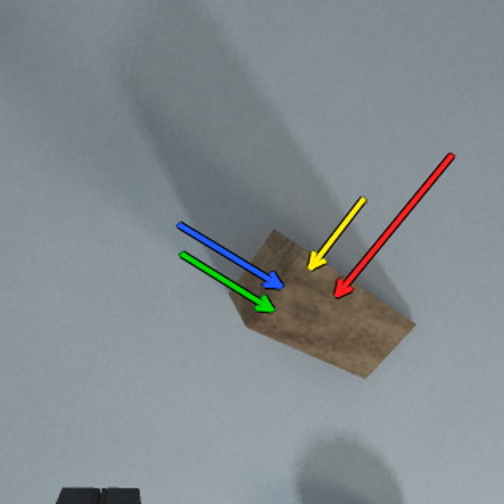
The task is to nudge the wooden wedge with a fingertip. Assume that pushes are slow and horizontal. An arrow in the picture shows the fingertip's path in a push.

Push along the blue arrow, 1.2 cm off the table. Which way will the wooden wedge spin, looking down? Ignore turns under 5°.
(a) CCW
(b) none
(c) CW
b
